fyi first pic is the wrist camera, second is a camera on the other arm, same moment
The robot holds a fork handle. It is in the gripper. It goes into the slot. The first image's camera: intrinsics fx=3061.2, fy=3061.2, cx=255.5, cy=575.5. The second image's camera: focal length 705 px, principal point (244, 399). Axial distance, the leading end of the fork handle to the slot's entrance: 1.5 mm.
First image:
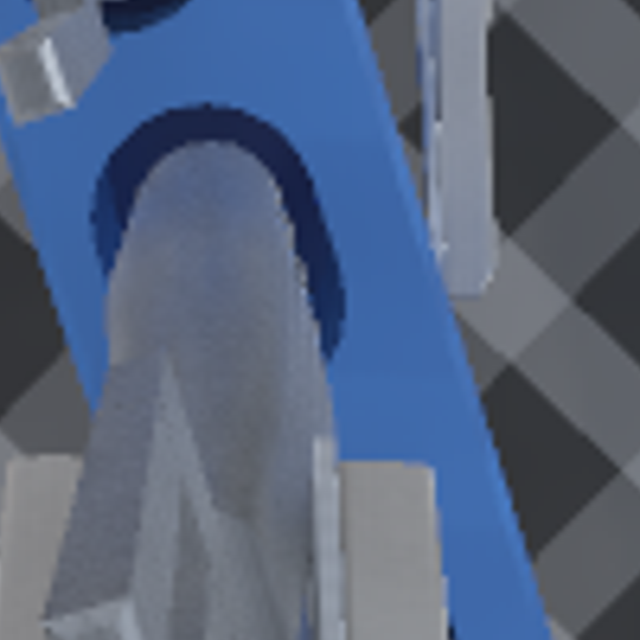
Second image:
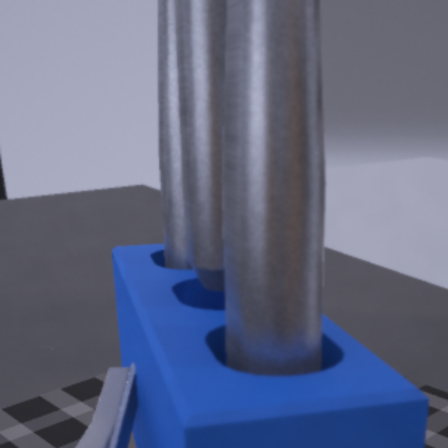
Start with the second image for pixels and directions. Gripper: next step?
It's lined up and straight, so push it straight in.
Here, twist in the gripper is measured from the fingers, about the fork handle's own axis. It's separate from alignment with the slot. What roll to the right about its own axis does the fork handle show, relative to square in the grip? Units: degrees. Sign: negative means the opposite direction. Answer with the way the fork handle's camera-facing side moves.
17.5
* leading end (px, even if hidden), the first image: (223, 254)
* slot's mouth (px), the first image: (218, 261)
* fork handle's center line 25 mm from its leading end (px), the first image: (222, 300)
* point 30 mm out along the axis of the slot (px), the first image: (218, 319)
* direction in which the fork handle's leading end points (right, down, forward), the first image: [-0.01, -0.21, 0.98]
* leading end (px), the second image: (221, 283)
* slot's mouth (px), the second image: (223, 291)
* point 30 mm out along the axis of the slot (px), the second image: (218, 88)
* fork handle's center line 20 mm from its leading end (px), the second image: (217, 150)
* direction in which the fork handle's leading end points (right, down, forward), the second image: [0.01, 0.92, 0.39]
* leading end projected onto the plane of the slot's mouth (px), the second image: (221, 292)
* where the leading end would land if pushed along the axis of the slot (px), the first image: (223, 252)
